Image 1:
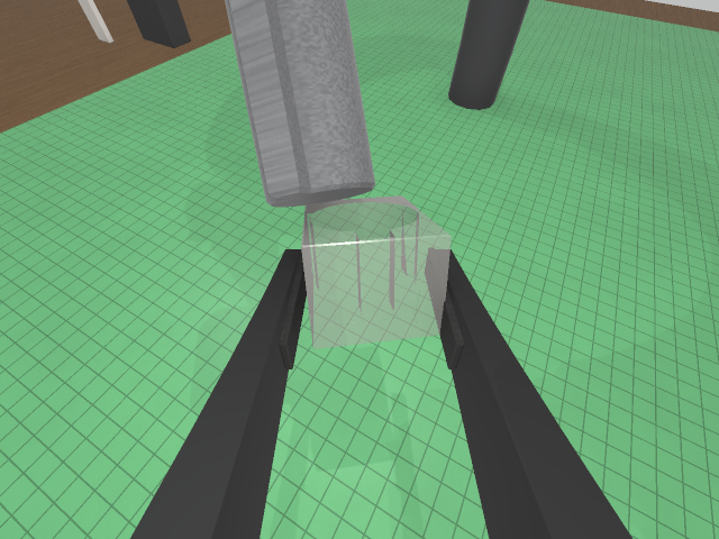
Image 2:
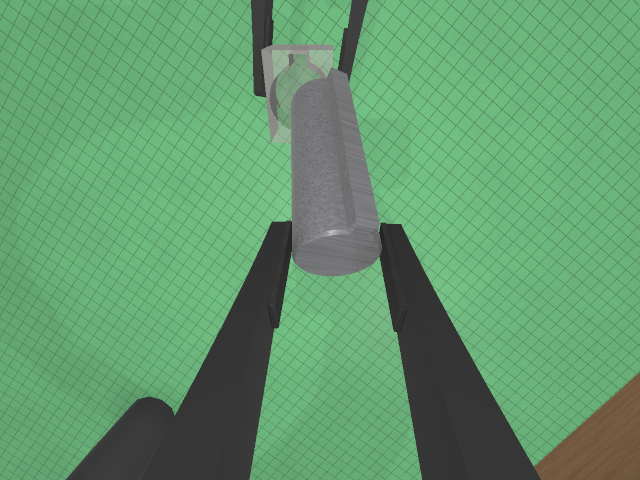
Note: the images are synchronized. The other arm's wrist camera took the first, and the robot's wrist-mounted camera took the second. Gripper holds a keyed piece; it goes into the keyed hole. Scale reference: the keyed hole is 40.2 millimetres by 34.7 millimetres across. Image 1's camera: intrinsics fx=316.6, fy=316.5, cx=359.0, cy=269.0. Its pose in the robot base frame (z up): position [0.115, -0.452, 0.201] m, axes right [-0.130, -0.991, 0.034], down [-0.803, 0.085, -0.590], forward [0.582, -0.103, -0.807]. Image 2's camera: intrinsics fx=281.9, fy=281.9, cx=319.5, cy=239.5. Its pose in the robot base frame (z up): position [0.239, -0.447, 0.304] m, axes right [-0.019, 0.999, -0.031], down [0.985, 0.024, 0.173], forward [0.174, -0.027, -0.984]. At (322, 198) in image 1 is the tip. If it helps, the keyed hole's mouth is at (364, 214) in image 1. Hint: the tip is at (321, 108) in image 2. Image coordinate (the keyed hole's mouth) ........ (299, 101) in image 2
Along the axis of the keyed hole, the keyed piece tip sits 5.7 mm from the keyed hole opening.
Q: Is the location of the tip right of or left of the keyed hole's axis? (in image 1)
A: Left
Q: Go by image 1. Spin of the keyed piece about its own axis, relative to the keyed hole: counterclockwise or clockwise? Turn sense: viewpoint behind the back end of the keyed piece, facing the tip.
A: Clockwise
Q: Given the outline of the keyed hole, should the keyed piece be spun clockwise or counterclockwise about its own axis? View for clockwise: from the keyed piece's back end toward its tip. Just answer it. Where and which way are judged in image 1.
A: Counterclockwise
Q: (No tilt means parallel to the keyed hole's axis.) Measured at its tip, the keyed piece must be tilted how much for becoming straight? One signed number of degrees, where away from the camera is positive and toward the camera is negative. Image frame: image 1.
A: +18°
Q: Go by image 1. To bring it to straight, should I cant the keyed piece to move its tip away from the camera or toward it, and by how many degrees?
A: Tip away from the camera, 18°
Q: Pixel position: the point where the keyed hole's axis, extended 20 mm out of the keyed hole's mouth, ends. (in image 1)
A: (362, 148)
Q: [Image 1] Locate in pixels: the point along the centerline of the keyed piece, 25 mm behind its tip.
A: (307, 115)
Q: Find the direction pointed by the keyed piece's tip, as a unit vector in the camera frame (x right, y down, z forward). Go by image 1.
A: [0.17, 0.98, 0.13]
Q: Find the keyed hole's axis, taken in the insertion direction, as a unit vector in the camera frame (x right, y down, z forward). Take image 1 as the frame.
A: [0.03, 0.91, 0.42]
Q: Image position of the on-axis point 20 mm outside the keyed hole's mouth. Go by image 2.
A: (295, 110)
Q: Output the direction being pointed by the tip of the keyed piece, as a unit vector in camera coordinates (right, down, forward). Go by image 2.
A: [-0.06, -0.84, 0.54]
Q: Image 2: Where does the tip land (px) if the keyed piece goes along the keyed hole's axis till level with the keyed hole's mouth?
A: (321, 105)
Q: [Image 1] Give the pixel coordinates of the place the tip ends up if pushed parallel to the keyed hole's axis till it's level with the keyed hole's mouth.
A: (323, 215)
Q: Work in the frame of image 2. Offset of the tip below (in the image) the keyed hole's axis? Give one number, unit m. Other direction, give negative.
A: 0.0023
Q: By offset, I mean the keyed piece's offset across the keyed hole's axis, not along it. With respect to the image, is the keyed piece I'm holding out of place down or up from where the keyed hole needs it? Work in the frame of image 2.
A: down
